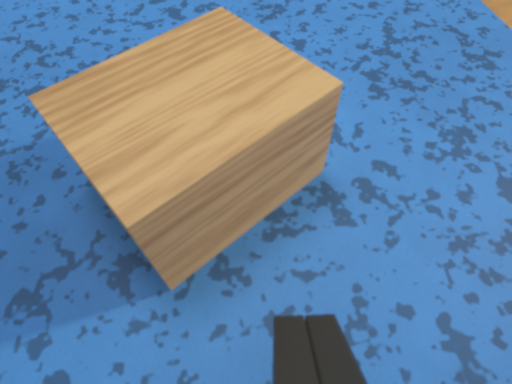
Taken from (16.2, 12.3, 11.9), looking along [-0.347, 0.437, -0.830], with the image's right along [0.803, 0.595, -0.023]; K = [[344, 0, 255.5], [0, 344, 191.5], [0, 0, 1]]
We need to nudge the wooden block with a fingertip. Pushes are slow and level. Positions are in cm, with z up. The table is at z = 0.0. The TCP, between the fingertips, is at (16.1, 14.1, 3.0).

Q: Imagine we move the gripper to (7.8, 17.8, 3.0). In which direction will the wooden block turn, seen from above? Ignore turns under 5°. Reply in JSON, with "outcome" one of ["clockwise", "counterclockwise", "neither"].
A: {"outcome": "clockwise"}

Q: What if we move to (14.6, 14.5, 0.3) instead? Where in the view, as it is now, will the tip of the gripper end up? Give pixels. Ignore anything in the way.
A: (264, 322)

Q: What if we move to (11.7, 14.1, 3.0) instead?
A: (174, 248)
